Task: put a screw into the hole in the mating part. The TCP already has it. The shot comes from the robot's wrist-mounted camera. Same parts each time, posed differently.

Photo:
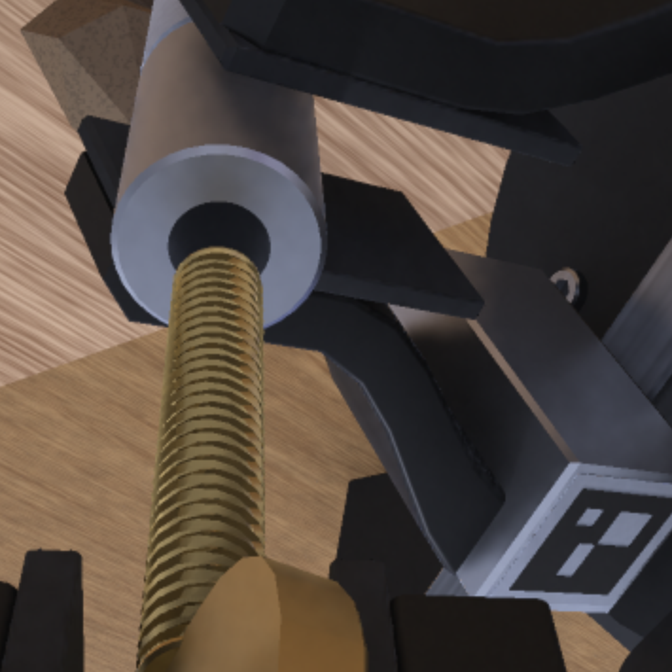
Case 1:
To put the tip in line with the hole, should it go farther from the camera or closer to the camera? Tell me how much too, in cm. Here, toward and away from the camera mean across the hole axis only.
0.00 cm
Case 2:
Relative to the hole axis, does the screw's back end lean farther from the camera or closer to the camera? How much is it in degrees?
0.0 deg
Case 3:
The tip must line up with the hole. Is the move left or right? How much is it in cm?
0.00 cm
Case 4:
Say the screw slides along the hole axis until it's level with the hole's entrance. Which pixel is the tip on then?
x=219, y=247
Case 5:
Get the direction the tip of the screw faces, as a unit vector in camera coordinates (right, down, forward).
[-0.03, -0.54, 0.84]

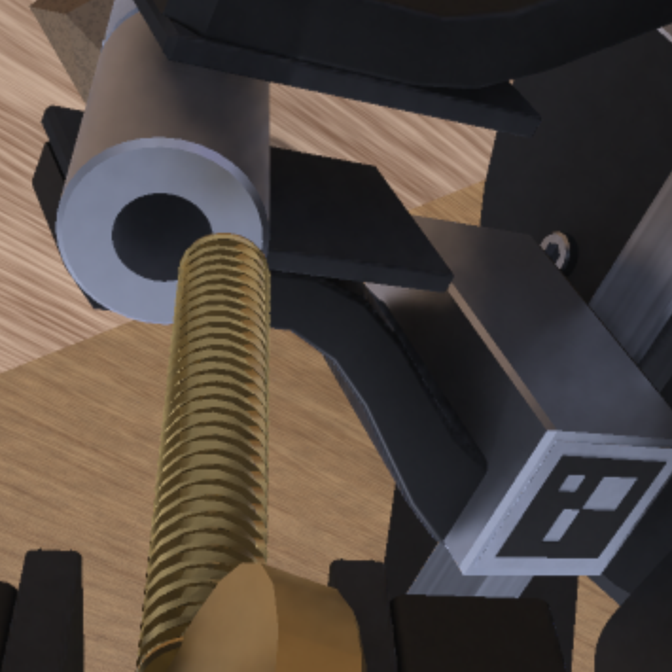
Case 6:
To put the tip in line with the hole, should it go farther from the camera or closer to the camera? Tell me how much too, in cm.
farther, 0.16 cm
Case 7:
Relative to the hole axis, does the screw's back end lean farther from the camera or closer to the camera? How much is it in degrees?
0.0 deg
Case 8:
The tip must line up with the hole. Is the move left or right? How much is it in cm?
left, 0.36 cm
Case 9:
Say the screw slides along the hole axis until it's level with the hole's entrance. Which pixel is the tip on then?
x=227, y=219
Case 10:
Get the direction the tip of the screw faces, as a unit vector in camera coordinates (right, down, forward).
[-0.01, -0.56, 0.83]

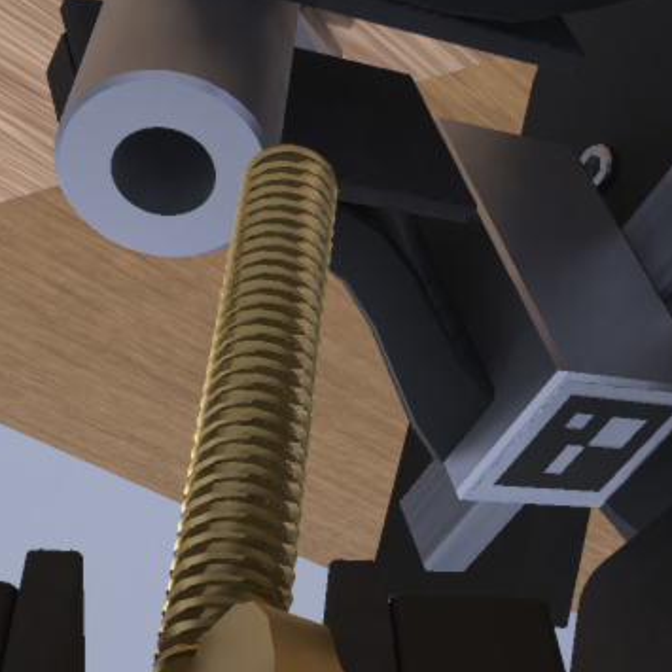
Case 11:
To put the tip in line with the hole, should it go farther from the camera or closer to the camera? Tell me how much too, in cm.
farther, 0.42 cm
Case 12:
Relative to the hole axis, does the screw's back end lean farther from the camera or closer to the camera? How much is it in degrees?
farther, 3.7 deg
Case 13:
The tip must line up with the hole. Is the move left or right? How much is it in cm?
left, 0.68 cm
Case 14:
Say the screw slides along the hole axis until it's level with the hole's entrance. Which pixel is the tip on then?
x=296, y=133
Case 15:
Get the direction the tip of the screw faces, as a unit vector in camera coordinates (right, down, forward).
[0.09, -0.71, 0.70]

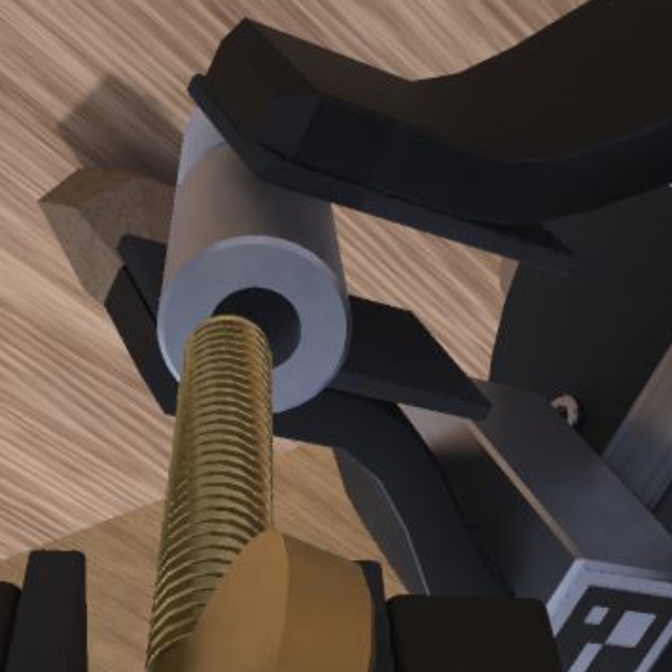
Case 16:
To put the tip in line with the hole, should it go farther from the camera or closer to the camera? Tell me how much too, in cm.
farther, 0.28 cm
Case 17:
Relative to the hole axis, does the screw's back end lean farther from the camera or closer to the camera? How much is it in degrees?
0.0 deg
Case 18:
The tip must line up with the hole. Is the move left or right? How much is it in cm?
right, 0.16 cm
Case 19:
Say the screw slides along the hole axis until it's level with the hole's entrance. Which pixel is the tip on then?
x=229, y=289
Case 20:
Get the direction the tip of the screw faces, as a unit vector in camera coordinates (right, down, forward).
[-0.02, -0.41, 0.91]

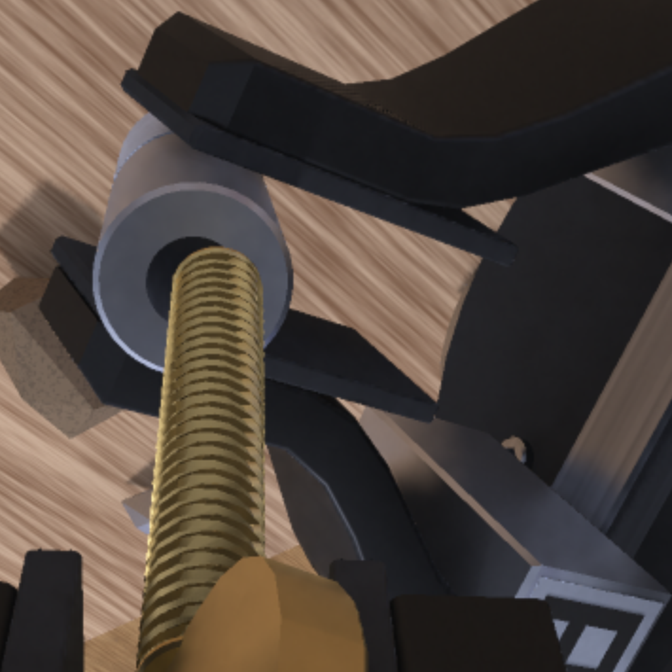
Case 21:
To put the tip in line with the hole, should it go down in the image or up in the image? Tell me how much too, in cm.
down, 0.24 cm
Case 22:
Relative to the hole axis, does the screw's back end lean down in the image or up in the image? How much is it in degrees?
down, 15.2 deg
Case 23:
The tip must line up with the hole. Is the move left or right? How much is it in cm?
left, 0.12 cm
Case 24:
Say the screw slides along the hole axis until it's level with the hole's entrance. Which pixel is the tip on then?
x=213, y=245
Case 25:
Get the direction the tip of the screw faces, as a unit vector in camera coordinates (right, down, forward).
[-0.03, -0.54, 0.84]

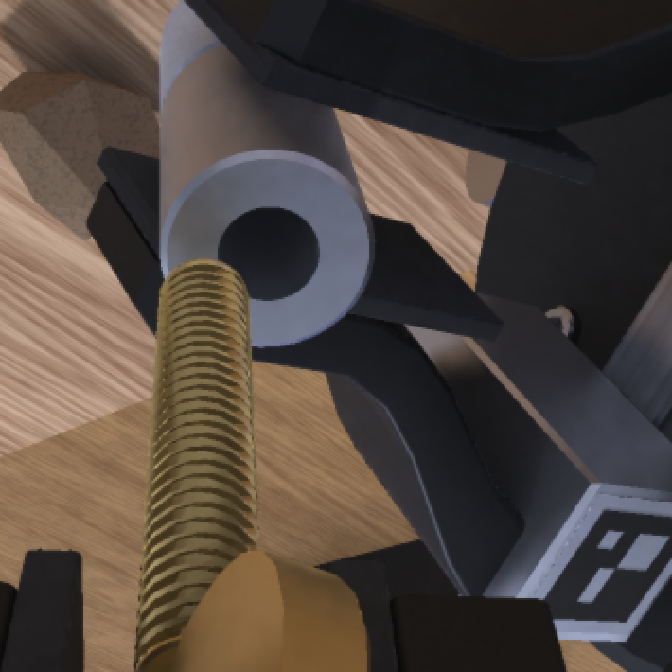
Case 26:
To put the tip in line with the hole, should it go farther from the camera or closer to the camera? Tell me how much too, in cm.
closer, 0.03 cm
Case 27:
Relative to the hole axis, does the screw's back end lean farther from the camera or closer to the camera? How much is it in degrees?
farther, 2.3 deg
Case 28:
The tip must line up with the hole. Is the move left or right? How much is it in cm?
right, 0.39 cm
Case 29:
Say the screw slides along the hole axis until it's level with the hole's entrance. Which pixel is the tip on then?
x=202, y=267
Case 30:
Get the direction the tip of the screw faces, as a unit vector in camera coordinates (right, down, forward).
[-0.05, -0.52, 0.86]
